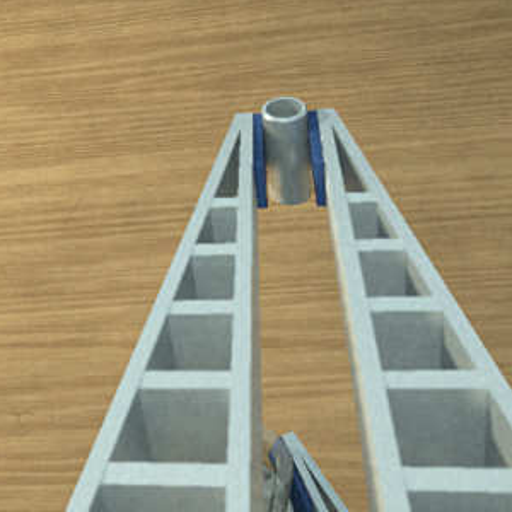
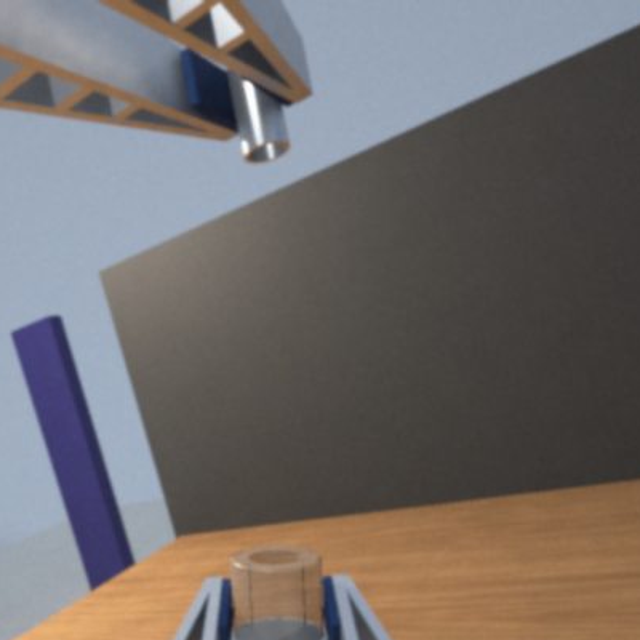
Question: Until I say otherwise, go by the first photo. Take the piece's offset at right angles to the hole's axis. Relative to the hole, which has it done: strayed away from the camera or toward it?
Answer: away
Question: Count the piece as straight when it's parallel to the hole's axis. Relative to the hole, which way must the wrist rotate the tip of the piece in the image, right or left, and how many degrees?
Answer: Left, 10 degrees
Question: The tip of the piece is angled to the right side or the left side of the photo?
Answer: It is angled to the right side.
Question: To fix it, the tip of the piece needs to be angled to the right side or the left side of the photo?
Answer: It needs to be angled to the left side.
